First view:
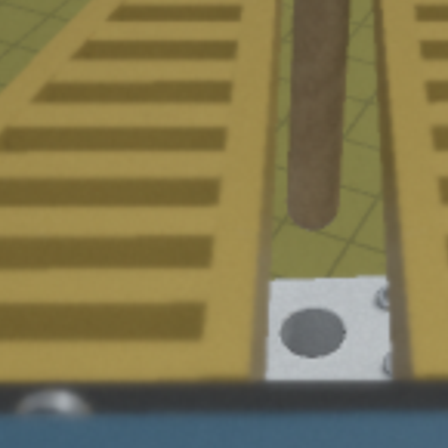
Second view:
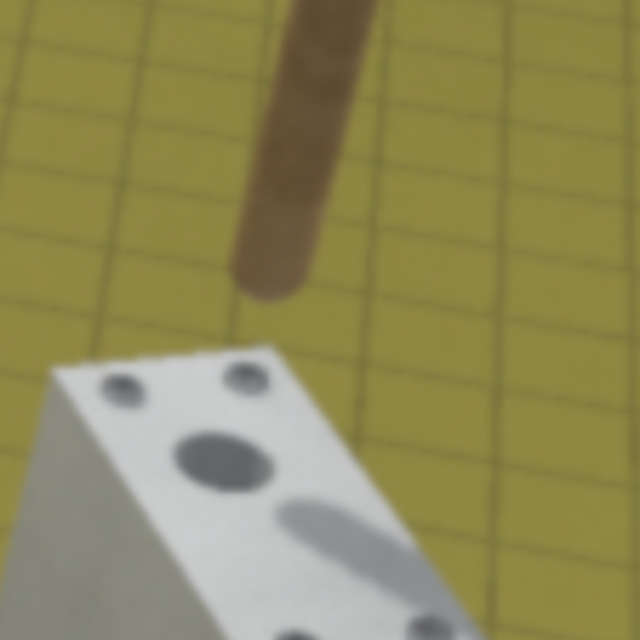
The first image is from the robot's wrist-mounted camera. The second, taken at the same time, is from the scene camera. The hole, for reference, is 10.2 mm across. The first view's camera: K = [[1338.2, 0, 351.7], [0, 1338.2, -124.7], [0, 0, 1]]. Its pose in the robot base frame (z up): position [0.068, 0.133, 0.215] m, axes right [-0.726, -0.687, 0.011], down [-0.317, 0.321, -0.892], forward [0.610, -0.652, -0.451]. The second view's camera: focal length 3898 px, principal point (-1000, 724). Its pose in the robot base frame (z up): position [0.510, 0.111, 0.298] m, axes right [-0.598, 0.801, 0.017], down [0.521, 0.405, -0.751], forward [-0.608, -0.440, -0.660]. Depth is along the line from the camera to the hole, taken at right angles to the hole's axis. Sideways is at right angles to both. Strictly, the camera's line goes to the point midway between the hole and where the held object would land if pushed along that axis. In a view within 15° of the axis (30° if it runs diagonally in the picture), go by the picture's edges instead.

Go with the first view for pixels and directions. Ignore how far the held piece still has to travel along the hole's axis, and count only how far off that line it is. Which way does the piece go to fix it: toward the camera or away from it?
Toward the camera, 1.0 mm.
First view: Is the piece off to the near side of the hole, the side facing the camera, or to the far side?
far
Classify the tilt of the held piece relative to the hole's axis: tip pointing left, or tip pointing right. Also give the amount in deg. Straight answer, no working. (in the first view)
left, 2.2°
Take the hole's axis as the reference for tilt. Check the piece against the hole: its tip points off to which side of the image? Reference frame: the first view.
Left
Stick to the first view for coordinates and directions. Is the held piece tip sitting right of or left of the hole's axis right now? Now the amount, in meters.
0.0000 m
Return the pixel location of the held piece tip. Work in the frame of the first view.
(312, 223)
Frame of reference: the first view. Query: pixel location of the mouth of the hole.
(312, 331)
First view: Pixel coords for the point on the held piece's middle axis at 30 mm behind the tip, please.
(319, 55)
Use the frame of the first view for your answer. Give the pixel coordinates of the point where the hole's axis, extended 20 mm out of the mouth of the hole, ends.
(312, 232)
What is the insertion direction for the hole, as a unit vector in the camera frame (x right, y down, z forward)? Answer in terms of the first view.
[-0.01, 0.89, 0.45]
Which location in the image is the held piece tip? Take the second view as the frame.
(262, 295)
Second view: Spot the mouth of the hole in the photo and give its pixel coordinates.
(224, 461)
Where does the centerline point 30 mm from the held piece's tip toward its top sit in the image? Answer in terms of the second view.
(327, 28)
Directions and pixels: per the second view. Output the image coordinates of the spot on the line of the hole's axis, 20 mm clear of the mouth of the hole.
(269, 302)
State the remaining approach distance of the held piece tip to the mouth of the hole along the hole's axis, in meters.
0.0210 m
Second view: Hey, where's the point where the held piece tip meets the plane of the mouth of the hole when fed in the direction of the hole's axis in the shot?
(215, 462)
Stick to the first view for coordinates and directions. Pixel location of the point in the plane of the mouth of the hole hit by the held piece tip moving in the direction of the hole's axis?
(312, 326)
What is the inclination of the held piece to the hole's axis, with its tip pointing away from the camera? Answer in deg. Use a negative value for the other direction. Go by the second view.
-1.5
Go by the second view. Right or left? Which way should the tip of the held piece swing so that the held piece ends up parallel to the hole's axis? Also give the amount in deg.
left, 1.6°
